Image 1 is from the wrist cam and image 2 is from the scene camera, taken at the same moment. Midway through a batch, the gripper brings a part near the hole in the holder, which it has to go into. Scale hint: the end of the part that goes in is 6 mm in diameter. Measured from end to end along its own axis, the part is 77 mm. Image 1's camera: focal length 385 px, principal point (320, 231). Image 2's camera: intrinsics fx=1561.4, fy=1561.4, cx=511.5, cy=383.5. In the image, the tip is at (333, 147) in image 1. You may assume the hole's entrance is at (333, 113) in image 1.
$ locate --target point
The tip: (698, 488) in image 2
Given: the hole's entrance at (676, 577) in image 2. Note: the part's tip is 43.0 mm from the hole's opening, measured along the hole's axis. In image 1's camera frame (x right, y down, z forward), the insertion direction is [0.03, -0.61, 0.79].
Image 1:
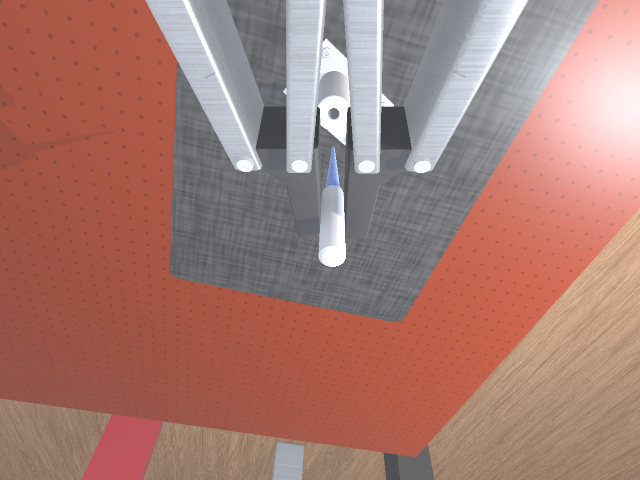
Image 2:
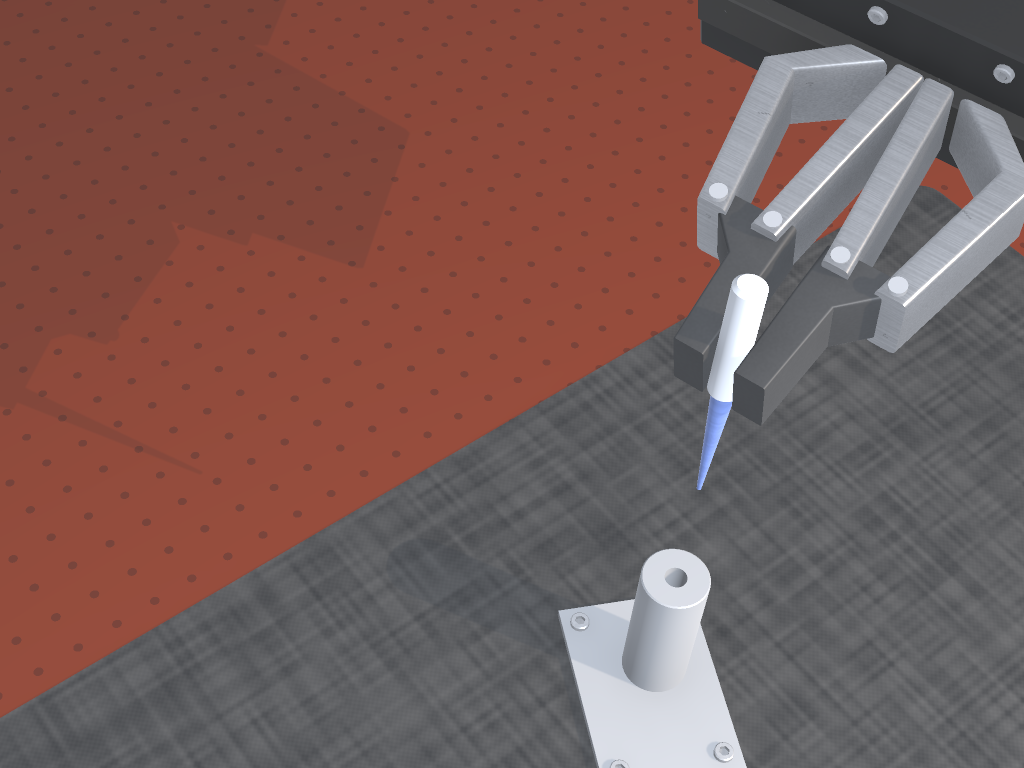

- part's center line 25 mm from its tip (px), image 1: (332, 174)
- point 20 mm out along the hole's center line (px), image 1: (333, 128)
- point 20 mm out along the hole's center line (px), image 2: (686, 537)
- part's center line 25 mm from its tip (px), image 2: (714, 428)
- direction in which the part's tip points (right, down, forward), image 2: [-0.06, 0.63, 0.77]
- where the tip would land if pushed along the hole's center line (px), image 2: (676, 577)
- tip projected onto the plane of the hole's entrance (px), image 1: (333, 113)
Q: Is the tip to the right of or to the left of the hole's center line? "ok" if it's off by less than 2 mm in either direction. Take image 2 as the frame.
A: ok
